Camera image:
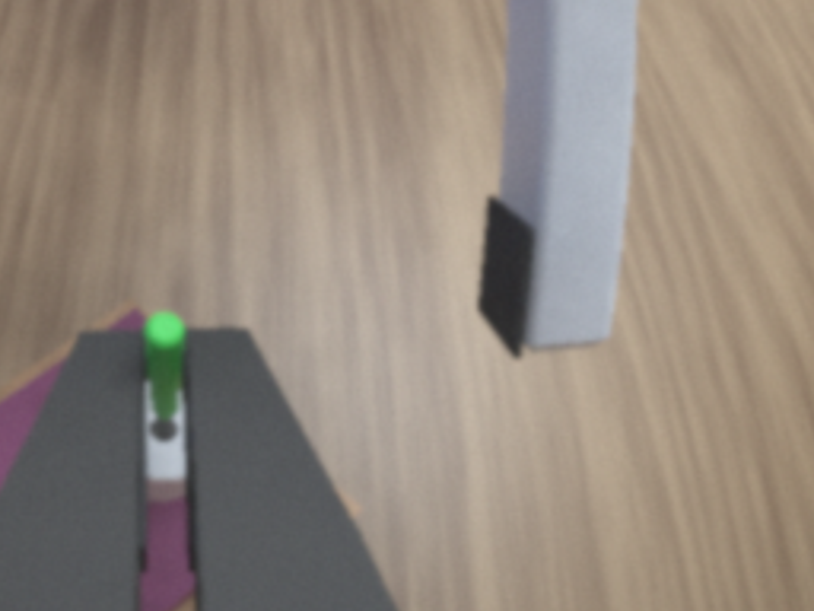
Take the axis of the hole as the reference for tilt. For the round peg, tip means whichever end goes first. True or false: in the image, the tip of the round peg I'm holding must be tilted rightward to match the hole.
False
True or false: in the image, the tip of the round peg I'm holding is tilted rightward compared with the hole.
True
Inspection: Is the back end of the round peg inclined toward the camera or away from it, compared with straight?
The back end is inclined 9° toward the camera.
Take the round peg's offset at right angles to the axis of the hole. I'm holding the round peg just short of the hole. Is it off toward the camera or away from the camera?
It's off toward the camera.
